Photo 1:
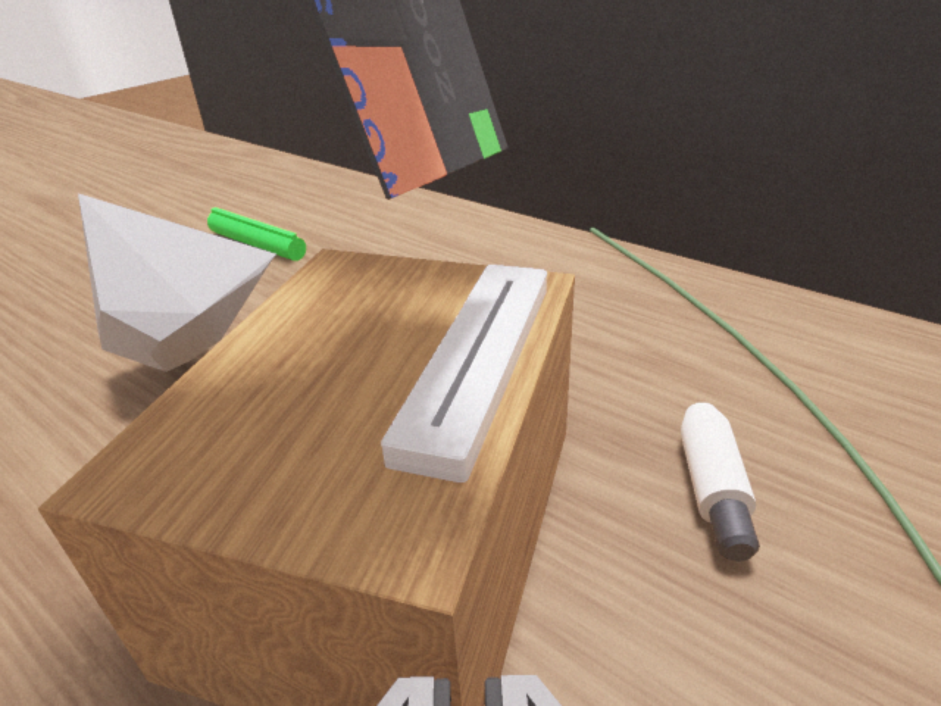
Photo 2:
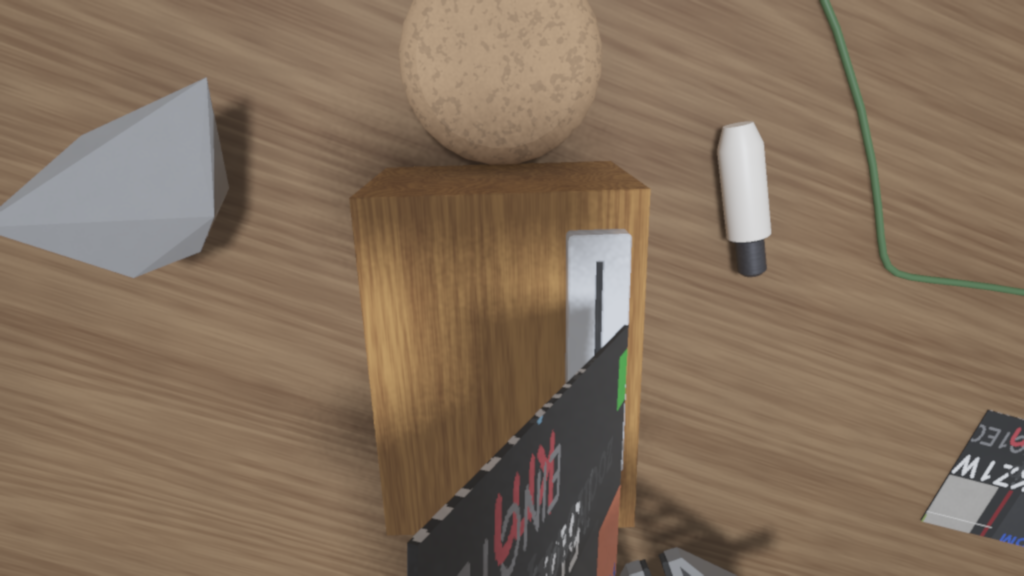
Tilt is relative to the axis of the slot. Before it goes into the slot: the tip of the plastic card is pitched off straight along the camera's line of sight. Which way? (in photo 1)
Toward the lens

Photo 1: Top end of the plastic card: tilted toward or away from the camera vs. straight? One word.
away

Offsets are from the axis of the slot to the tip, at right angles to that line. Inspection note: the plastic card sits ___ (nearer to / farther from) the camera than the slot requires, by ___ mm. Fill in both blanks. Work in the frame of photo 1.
Nearer to, 2 mm

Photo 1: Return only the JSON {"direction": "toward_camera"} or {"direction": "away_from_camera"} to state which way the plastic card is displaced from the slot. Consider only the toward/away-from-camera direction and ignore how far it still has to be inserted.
{"direction": "toward_camera"}

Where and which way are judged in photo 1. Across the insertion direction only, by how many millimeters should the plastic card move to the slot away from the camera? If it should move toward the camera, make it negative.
+2 mm

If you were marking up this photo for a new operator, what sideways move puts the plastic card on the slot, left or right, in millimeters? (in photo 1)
Right, 2 mm

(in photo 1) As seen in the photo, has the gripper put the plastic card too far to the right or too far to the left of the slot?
It has put it too far to the left.

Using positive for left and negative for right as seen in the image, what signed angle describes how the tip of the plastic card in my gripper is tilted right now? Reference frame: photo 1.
-17°

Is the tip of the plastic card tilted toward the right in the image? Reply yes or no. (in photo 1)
yes

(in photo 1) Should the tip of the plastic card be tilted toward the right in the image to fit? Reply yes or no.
no
